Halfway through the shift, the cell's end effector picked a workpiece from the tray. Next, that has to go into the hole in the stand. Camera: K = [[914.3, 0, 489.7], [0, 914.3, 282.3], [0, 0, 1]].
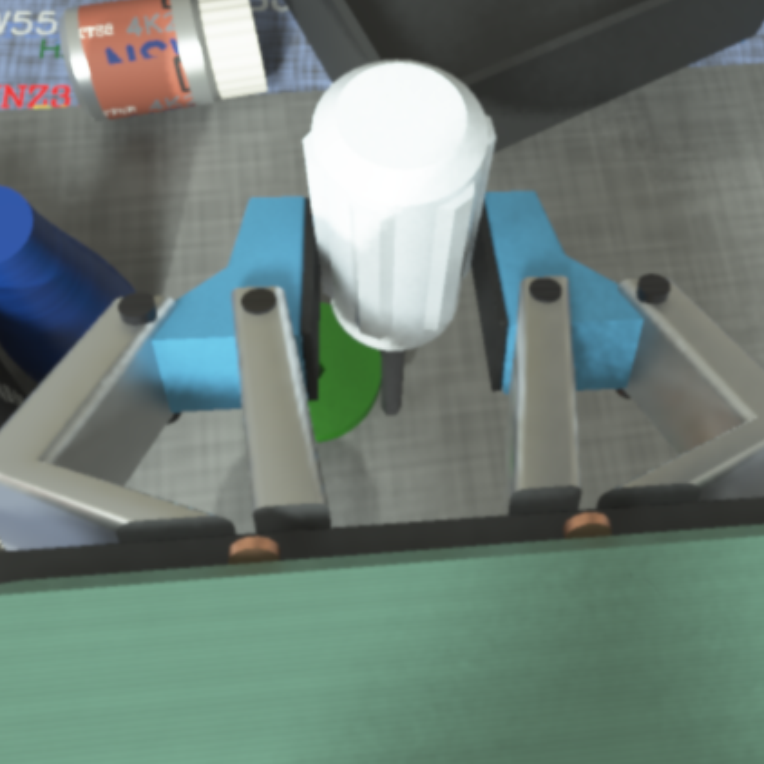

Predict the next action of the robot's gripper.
Tilt the workpiece's top 4° to the near side, pivoting on its leading end. Twist it 2° clockwise, as seen from its top. Shift the workpiece 16.9 mm left and 11.9 mm to the far side. Then push it straight in.
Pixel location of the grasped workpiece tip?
(391, 407)
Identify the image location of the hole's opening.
(314, 369)
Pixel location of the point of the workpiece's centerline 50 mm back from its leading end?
(394, 322)
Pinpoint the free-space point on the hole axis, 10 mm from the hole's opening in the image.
(311, 356)
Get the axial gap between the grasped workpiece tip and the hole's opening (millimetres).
1.7 mm
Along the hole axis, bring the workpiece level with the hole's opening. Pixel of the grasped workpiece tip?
(391, 409)
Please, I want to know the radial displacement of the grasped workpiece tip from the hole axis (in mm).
20.6 mm
